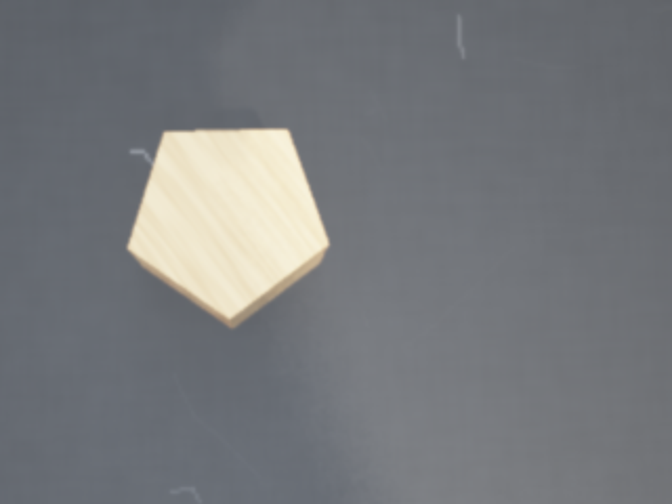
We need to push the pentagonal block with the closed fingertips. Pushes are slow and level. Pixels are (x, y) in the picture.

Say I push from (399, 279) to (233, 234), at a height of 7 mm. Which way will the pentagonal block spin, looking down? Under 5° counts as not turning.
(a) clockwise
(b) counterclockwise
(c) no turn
c
